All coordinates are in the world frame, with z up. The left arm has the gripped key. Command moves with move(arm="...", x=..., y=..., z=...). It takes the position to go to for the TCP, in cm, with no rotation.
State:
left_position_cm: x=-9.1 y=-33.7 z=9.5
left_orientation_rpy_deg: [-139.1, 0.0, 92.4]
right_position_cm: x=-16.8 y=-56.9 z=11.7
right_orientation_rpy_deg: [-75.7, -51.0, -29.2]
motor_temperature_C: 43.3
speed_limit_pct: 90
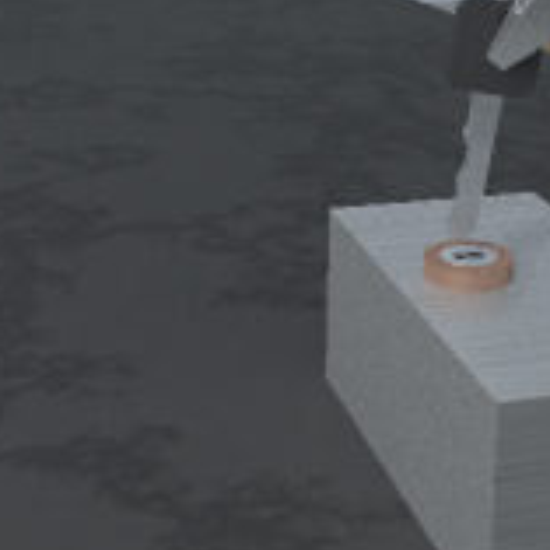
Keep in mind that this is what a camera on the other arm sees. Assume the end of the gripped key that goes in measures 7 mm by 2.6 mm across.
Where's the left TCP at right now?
x=-9.1 y=-33.7 z=9.5
